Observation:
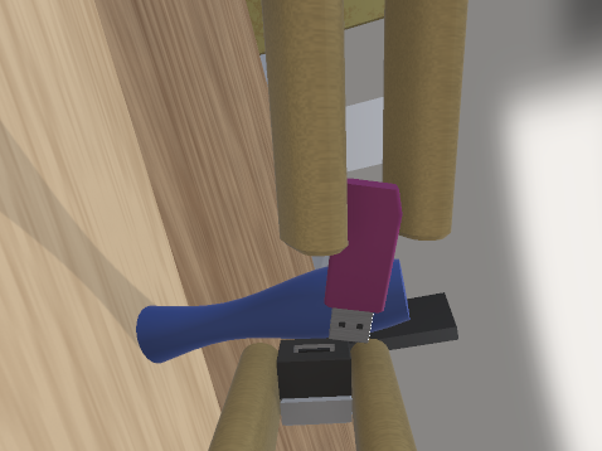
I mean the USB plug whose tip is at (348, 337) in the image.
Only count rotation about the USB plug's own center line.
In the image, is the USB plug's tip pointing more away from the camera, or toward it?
Away
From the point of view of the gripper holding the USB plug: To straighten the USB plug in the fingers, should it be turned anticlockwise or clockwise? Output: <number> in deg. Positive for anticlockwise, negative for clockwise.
27
